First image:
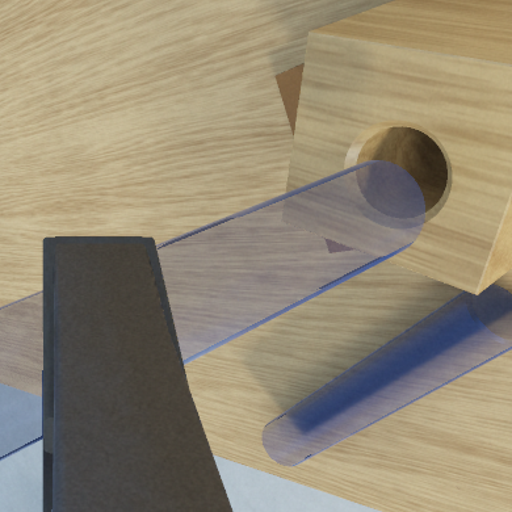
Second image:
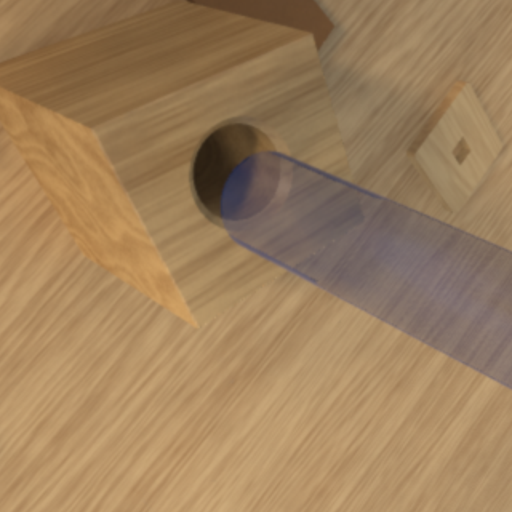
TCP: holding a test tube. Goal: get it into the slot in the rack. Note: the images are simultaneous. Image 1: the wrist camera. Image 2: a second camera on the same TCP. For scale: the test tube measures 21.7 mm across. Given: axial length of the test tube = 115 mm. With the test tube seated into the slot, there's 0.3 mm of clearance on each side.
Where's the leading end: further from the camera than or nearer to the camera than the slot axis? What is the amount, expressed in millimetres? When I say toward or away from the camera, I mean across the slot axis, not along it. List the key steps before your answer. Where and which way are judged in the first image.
The first image: leading end at x=379, y=208, slot at x=394, y=176
The second image: leading end at x=263, y=200, slot at x=244, y=175
Let g be the gap along the axis, d the offset away from the first image's camera, and s the offset downward in the first image
s ≈ 4.5 mm
In the first image it looks 5.7 mm out along the axis: 0.56 g + 0.83 d - 0.02 s = 5.7
In the second image it looks 3.3 mm across the axis (down is positive): -1.0 d + 0.05 s = 3.3
Solving: g = 14.9 mm, d = -3.1 mm
So: Nearer, 3.1 mm
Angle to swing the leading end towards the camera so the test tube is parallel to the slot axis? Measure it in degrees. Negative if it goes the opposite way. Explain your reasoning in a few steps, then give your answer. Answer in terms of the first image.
If it were straight, the test tube would be seen about 36° from end-on
It's seen about 35° from end-on
Its rear end leans 36 - 35 = 1° nearer to the camera, so its leading end points further from the camera
So: 1
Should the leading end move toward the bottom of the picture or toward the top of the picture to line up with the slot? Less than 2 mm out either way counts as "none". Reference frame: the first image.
Up
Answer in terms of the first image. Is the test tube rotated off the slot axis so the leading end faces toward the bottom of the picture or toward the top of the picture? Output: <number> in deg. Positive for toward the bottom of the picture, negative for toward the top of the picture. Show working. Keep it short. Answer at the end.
Leading end at x=379, y=208
50 mm back along its center line: x=225, y=278
If it were straight, that would be at x=230, y=296
The difference has a component of 17.9 px toward the top of the picture
At about 5.28 px/mm, that's 17.9 / 5.28 = 3.4 mm
Its rear end leans asin(3.4 / 50) = 4° that way, so its leading end points toward the bottom of the picture
So: 4
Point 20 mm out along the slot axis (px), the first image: x=344, y=204
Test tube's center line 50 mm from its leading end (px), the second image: x=439, y=285
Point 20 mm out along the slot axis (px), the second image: x=298, y=199
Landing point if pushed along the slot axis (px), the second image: x=222, y=182
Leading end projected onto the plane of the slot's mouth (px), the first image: x=415, y=186
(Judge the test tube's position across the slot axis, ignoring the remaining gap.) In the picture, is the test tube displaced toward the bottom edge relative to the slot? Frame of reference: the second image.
Yes
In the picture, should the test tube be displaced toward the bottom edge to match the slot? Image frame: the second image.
No
